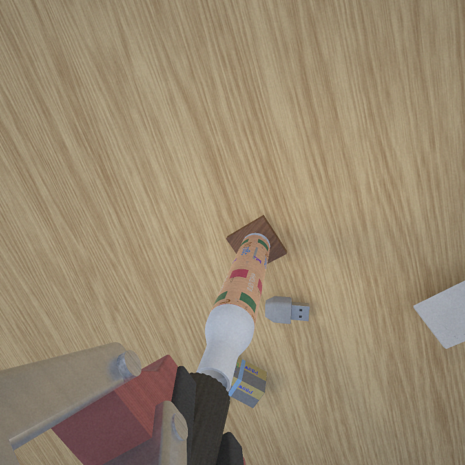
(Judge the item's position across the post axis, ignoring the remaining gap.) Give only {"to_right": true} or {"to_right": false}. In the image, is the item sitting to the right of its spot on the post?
{"to_right": false}

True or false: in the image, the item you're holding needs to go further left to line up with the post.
False

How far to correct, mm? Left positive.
-1.7 mm

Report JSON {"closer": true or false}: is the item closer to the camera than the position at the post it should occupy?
{"closer": true}

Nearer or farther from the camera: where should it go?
farther

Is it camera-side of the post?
Yes.
